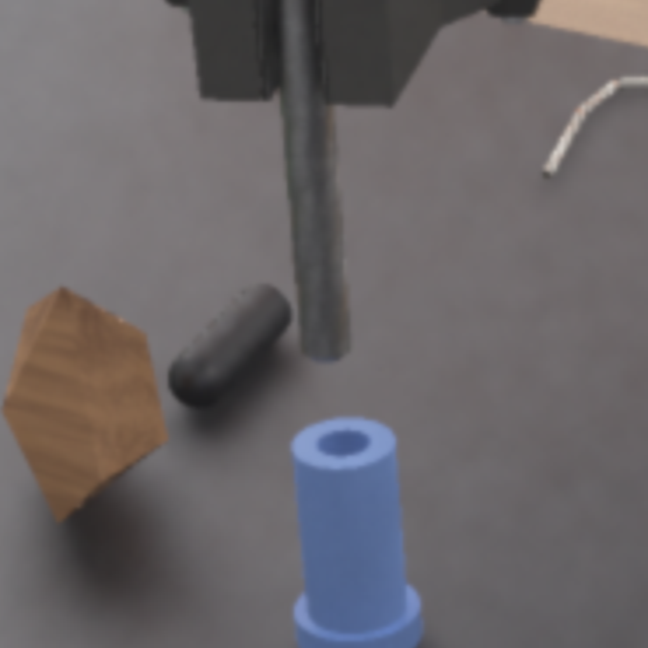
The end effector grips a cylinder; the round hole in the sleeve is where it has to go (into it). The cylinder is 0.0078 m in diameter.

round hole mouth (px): [343, 443]
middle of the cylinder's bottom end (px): [326, 354]
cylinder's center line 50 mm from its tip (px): [302, 42]
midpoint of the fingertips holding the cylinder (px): [290, 37]
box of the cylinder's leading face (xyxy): [309, 346, 344, 362]
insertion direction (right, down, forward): [0.08, 0.89, 0.45]
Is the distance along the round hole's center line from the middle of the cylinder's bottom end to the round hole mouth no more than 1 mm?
no
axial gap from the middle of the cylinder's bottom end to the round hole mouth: 18 mm
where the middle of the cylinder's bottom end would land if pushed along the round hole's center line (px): [335, 457]
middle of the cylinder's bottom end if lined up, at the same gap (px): [334, 340]
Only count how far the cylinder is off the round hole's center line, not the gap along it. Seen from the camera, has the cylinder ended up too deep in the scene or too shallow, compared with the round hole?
Too shallow
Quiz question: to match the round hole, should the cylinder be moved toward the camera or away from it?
Away from it
